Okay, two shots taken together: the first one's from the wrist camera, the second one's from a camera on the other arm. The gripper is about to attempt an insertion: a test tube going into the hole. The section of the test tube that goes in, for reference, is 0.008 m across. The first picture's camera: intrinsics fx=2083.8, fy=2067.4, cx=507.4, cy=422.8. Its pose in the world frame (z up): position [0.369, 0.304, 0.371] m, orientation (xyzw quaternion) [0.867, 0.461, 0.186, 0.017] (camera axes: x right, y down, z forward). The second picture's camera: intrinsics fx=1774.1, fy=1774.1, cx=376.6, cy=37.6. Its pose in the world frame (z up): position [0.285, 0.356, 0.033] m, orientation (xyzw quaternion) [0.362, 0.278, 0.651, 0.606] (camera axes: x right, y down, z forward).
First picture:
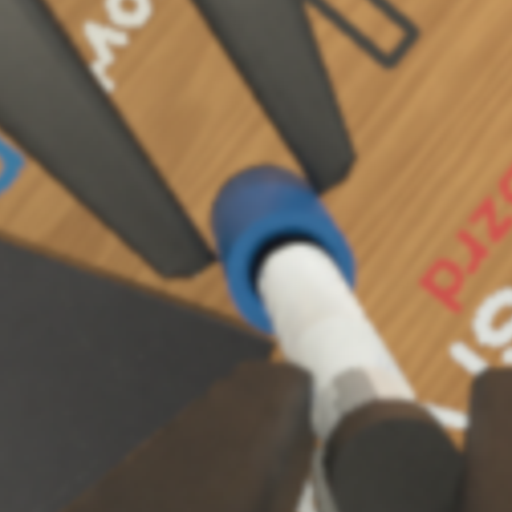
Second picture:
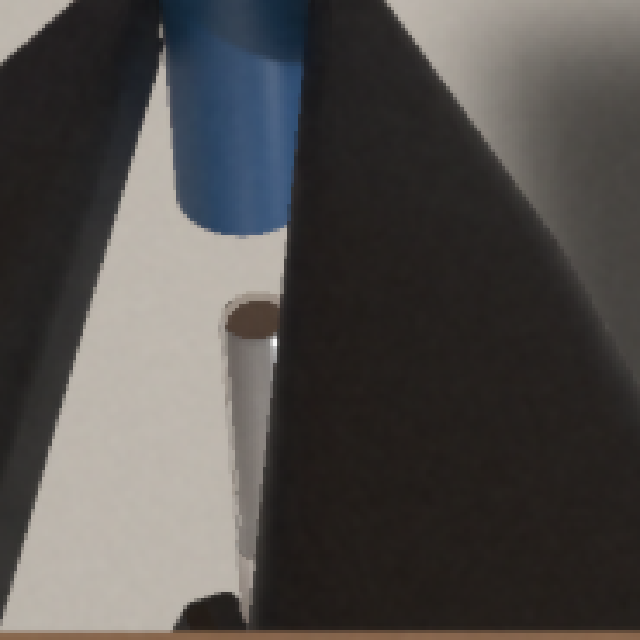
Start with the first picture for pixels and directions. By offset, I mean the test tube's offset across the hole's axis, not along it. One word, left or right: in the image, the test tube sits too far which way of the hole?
left
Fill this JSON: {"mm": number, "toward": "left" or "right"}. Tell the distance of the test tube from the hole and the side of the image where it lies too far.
{"mm": 0.6, "toward": "left"}
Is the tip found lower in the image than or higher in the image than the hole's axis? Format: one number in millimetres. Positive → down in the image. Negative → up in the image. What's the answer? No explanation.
-2.2
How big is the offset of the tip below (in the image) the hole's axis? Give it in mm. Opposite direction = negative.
-2.2
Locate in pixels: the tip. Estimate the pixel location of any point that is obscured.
(298, 282)
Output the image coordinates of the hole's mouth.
(292, 274)
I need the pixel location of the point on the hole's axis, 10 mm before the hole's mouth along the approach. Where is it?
(300, 292)
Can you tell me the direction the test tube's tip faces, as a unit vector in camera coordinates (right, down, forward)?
[-0.19, -0.26, 0.95]
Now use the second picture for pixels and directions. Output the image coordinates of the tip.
(257, 315)
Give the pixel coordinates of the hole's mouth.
(246, 189)
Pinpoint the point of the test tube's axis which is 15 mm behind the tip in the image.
(262, 414)
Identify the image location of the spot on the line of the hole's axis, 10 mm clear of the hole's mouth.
(250, 263)
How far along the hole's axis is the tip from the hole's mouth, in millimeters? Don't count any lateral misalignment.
15.3 mm
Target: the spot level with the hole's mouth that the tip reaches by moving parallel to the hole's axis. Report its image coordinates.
(251, 203)
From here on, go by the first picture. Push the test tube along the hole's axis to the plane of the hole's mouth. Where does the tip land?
(285, 255)
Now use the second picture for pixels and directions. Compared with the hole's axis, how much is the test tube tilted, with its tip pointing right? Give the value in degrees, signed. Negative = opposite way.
0
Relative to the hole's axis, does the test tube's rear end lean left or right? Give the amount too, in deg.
0°
